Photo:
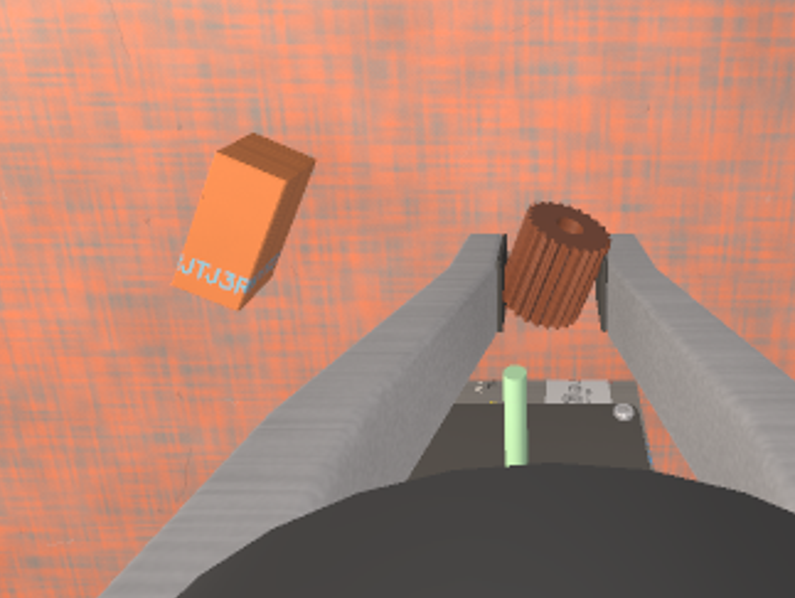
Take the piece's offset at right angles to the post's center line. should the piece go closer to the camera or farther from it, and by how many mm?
farther from the camera, 3.2 mm
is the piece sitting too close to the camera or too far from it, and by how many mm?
too close to the camera, 3.2 mm
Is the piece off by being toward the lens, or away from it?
Toward the lens, 3.2 mm.
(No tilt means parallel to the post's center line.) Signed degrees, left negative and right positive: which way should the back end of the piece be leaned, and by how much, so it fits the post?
-19°
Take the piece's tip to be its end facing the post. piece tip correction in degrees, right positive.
19
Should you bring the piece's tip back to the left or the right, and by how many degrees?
The right, 19°
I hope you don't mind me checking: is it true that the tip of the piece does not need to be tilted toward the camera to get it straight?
No
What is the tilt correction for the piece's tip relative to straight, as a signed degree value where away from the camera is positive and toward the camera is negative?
-7°
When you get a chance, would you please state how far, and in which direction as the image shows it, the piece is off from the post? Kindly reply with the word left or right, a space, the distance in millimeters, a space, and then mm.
right 6.5 mm
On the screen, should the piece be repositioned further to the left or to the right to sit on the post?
It should be repositioned further to the left.
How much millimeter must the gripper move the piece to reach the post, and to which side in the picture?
6.5 mm to the left
